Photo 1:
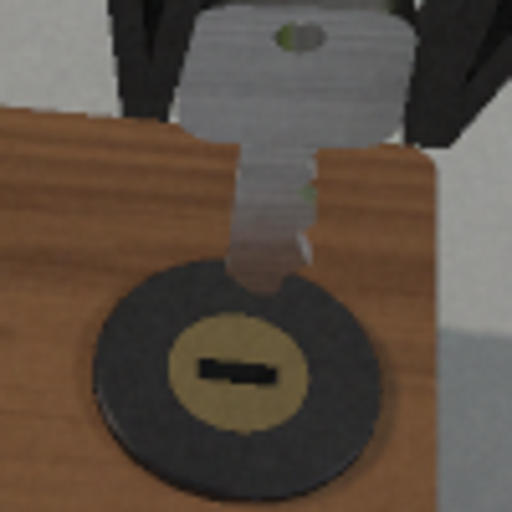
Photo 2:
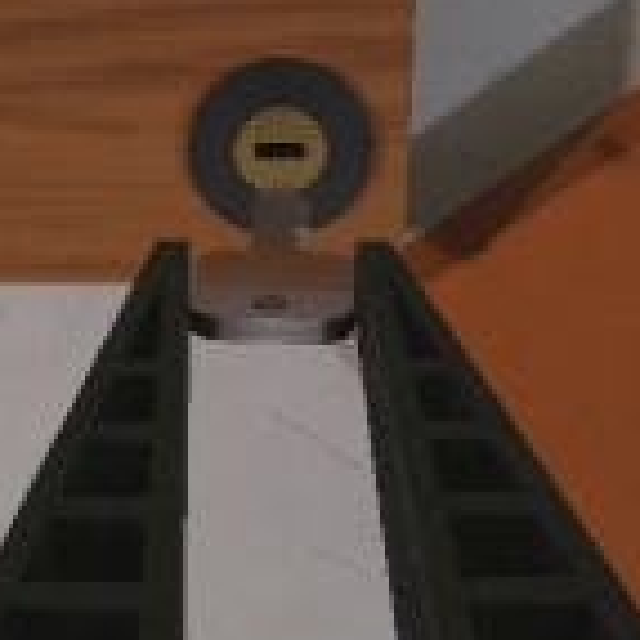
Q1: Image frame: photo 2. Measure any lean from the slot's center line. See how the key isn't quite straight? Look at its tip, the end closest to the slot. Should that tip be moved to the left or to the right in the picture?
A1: Left
